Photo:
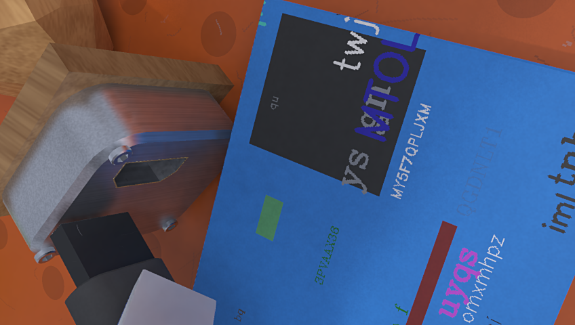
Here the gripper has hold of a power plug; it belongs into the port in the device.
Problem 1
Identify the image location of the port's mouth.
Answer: (148, 172)
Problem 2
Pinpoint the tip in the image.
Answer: (87, 226)
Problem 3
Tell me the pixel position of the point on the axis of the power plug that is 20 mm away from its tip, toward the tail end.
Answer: (120, 286)
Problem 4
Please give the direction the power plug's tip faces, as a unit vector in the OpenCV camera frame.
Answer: [-0.55, -0.80, 0.26]
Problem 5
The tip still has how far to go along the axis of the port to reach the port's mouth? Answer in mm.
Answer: 2.5 mm
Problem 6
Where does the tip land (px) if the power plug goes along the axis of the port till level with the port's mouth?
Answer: (82, 219)
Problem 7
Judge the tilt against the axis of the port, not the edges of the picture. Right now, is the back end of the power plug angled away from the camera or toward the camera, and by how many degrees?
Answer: Away from the camera, 3 degrees
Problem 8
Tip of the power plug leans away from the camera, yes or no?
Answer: No
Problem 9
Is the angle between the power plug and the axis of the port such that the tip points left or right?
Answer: Right
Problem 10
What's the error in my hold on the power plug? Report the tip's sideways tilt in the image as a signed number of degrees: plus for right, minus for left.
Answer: 3°
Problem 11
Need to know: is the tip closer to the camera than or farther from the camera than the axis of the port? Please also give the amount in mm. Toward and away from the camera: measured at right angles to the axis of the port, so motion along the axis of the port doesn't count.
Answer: Farther, 4.5 mm
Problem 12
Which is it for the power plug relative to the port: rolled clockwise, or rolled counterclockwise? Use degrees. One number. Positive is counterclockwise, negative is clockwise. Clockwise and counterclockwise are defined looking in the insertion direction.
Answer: -1
